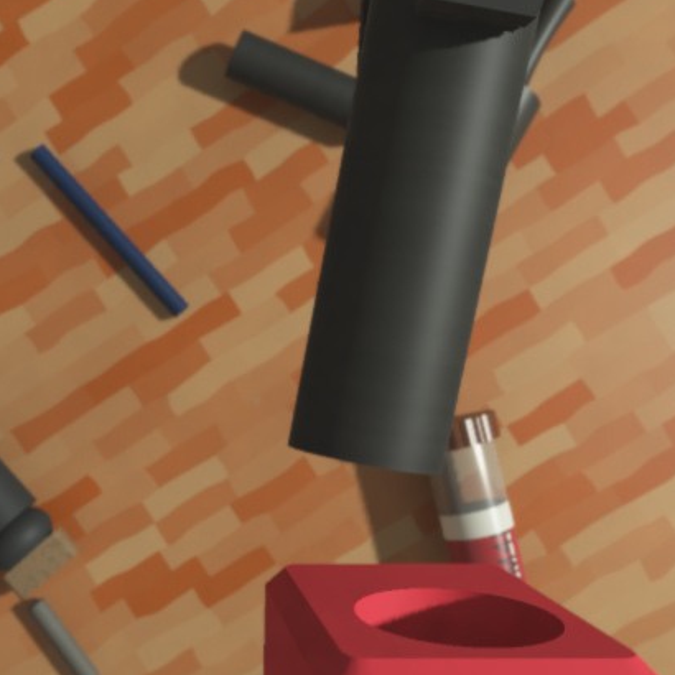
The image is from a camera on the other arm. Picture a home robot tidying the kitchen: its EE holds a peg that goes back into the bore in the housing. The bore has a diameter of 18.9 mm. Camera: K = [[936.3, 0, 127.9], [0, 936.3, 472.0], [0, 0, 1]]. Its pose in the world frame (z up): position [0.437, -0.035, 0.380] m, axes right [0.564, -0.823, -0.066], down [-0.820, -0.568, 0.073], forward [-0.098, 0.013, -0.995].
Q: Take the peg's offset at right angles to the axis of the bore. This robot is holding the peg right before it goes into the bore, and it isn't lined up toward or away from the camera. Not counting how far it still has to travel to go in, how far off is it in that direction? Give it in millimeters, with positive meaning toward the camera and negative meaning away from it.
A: -12.2 mm
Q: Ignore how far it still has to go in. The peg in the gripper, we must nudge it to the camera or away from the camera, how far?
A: To the camera, 12.2 mm.
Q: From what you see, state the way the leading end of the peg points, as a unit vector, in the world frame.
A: [-0.91, -0.42, -0.05]
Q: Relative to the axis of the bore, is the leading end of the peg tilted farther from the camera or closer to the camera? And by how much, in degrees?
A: Closer, 3.3°
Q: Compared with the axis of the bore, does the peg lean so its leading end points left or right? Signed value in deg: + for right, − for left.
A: -8.7
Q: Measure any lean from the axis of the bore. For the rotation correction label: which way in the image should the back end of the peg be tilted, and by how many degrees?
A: Left, 8.7°
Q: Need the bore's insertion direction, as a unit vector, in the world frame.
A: [-0.83, -0.56, -0.07]
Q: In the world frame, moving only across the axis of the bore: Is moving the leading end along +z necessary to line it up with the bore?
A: Yes
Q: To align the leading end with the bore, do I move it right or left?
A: Right
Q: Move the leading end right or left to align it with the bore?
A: Right
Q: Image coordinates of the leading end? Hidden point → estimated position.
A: (363, 458)
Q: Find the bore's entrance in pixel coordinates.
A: (456, 615)
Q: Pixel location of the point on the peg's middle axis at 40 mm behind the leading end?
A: (439, 77)
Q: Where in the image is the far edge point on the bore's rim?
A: (452, 589)
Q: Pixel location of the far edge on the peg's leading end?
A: (366, 453)
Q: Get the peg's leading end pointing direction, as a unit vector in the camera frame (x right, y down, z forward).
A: [-0.16, 0.98, 0.13]
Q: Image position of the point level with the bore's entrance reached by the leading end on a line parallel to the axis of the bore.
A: (358, 576)
